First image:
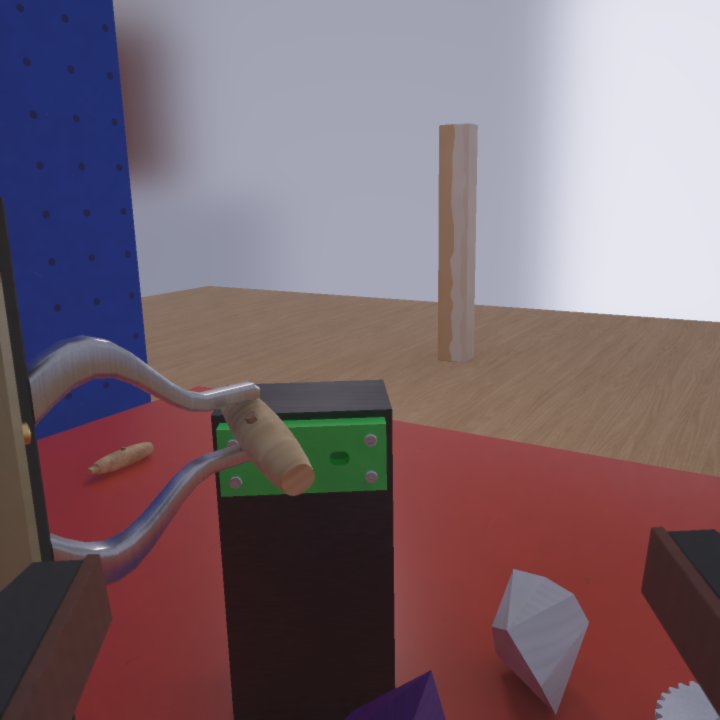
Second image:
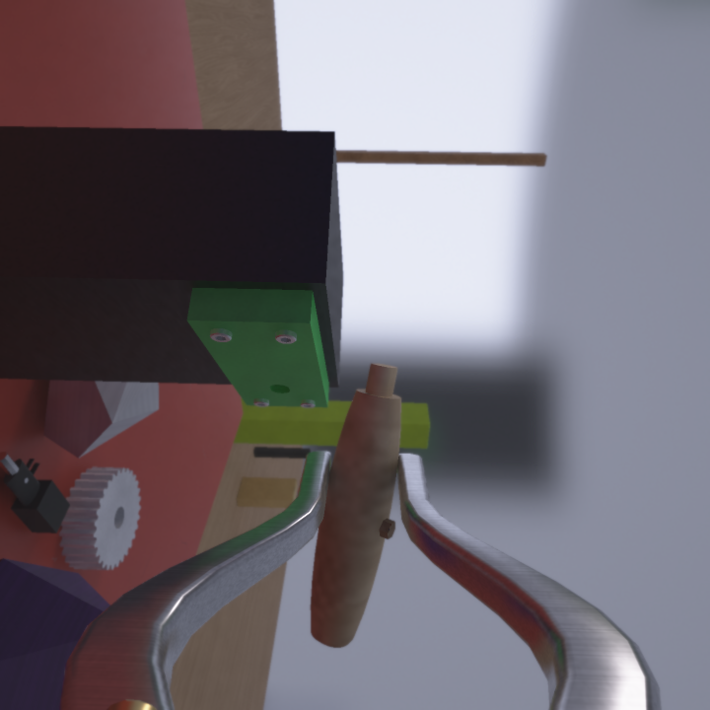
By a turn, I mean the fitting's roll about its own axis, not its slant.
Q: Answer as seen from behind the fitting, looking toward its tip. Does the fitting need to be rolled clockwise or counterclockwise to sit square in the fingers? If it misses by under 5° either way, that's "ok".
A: clockwise
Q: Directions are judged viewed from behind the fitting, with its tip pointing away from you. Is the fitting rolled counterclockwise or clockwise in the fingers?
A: counterclockwise
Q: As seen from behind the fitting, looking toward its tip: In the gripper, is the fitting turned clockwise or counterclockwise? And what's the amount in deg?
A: 27° counterclockwise
